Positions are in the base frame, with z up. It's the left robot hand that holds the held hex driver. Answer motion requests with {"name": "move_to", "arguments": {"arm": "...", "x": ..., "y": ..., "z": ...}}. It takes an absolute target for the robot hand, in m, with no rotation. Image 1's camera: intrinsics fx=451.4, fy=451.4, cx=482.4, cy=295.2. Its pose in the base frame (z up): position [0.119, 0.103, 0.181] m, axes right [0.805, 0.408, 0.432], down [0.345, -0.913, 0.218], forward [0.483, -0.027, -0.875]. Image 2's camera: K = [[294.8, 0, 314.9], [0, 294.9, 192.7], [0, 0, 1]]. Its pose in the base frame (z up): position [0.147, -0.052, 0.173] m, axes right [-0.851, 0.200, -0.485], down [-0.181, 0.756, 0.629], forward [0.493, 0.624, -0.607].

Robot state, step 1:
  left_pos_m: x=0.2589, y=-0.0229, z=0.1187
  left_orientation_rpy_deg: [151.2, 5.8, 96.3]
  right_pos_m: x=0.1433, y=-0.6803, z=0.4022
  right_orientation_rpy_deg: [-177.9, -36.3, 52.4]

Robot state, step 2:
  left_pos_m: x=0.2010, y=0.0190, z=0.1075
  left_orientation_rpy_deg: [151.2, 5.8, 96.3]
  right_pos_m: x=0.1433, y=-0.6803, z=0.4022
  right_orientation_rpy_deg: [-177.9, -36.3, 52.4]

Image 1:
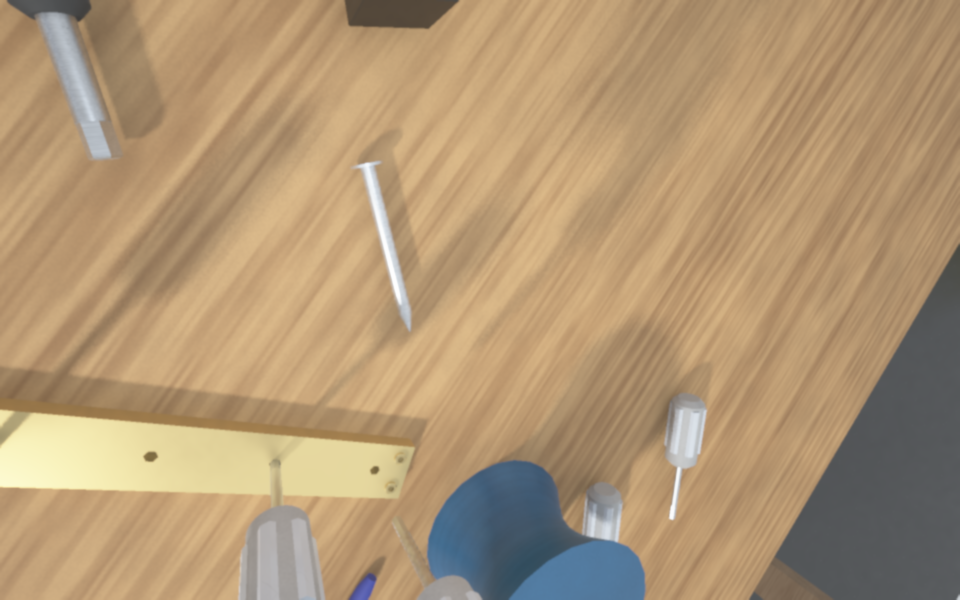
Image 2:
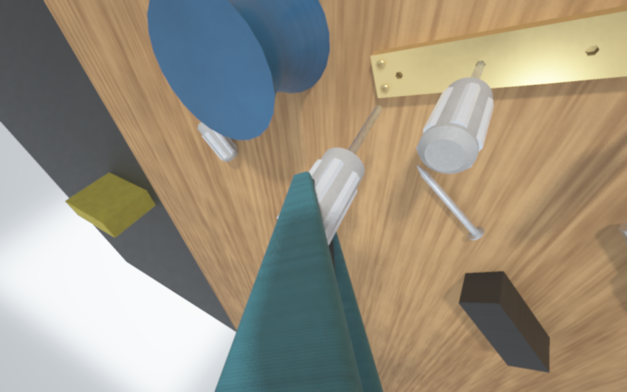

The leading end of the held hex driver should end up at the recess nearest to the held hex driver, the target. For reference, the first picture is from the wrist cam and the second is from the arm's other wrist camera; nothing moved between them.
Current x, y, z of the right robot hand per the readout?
x=0.1433, y=-0.6803, z=0.4022
